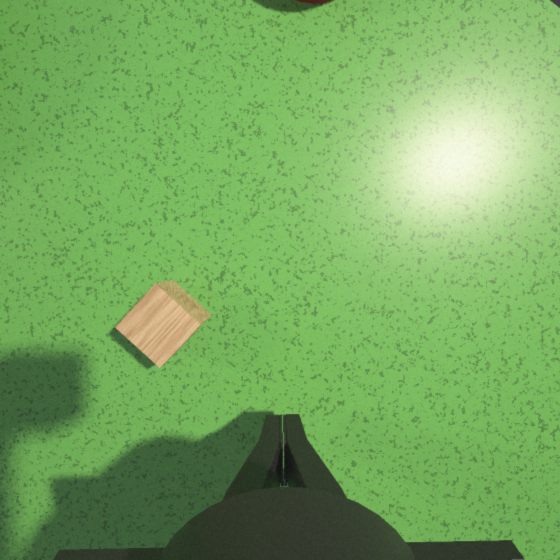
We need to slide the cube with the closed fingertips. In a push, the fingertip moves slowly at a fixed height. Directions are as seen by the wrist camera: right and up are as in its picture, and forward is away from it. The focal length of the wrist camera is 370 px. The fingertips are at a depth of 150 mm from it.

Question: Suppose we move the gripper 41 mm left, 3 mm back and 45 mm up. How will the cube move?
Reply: It slides, and turns counterclockwise by about 40° (seen from above).

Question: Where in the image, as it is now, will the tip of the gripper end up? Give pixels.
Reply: (179, 323)
